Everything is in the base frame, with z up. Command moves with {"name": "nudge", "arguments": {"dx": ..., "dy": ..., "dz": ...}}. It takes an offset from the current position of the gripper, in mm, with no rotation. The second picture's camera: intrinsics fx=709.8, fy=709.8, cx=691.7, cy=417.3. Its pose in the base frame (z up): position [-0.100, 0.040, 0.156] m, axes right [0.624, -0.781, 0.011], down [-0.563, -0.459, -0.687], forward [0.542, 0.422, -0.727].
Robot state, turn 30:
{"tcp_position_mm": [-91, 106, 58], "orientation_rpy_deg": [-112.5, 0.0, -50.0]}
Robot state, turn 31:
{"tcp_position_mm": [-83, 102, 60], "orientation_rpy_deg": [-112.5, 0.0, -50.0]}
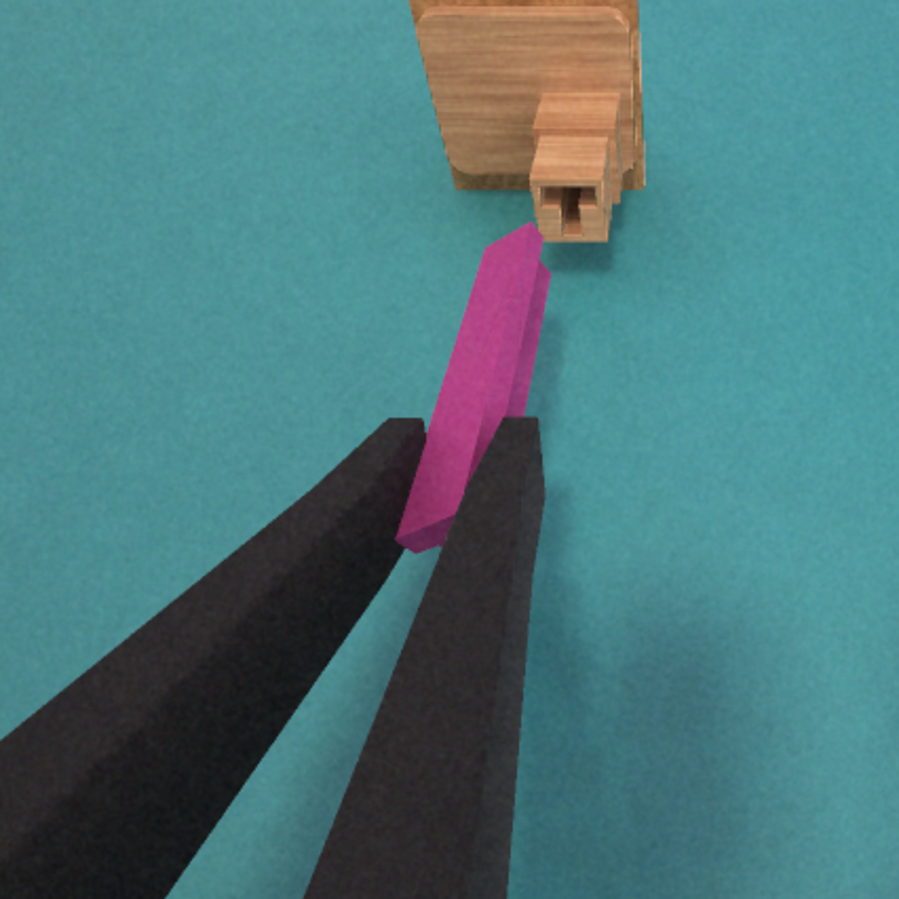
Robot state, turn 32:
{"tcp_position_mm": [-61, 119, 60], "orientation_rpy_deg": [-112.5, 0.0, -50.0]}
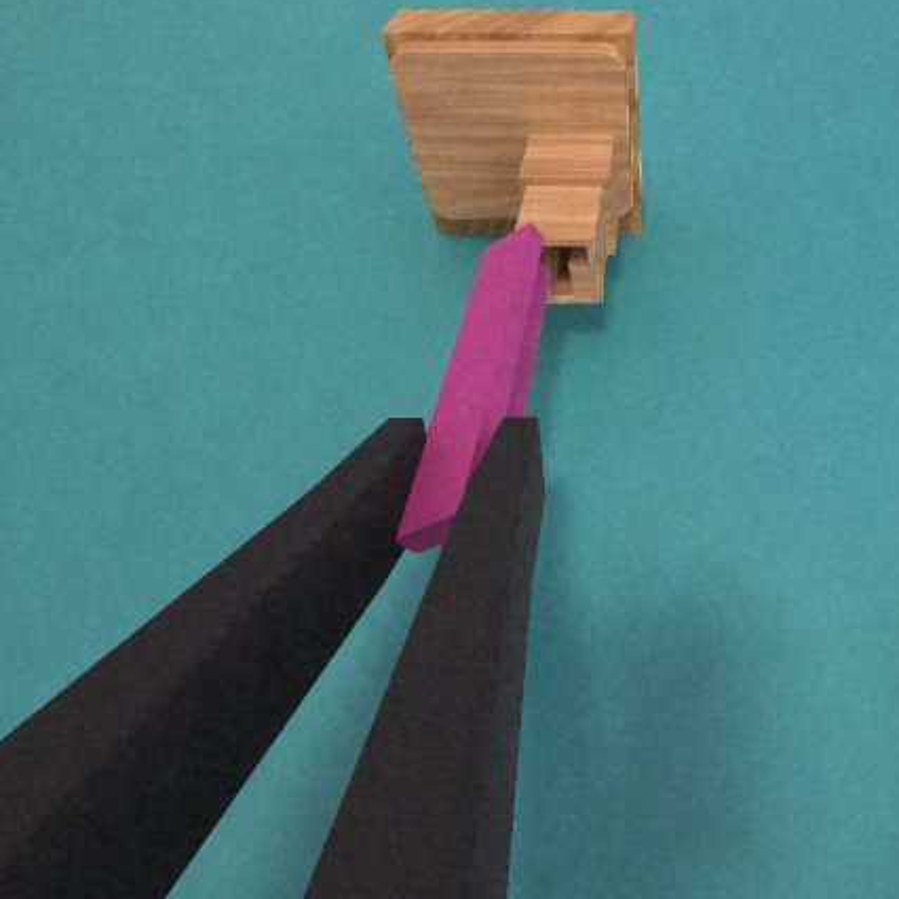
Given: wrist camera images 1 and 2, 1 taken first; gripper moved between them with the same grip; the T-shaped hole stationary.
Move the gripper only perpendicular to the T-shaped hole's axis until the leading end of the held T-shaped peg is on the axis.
{"name": "nudge", "arguments": {"dx": 4, "dy": -5, "dz": -6}}
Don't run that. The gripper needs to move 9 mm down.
{"name": "nudge", "arguments": {"dx": 0, "dy": 0, "dz": -9}}
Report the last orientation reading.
[-112.5, 0.0, -50.0]
